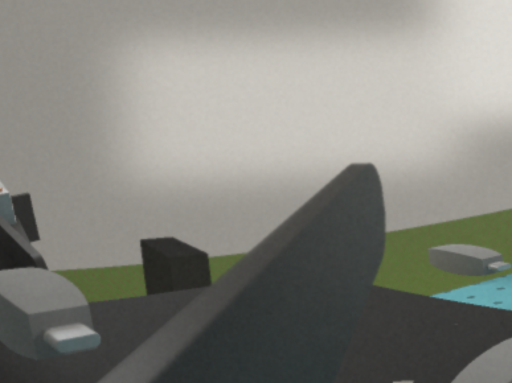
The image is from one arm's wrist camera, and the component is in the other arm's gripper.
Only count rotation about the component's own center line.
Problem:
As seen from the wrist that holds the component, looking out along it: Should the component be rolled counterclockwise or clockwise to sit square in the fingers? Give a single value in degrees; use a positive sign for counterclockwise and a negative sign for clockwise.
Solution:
-7
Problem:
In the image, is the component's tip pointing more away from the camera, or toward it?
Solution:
Toward
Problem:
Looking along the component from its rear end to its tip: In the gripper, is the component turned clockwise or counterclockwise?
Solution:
Counterclockwise
